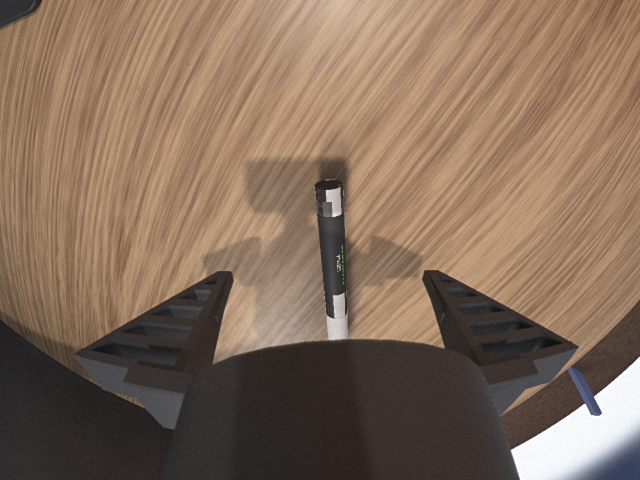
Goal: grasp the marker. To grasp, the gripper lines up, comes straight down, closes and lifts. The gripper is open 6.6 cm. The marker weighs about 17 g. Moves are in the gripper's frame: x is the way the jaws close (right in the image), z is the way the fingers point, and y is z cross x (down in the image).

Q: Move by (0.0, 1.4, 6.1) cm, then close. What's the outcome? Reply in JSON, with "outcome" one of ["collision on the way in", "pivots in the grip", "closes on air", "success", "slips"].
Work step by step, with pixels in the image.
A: Open fingertips: (263, 224) and (385, 224)
Their height above the table: 2.5 cm
Way in: clear.
Between the pads: nothing. They close 0.9 cm short of it.
Answer: {"outcome": "closes on air"}
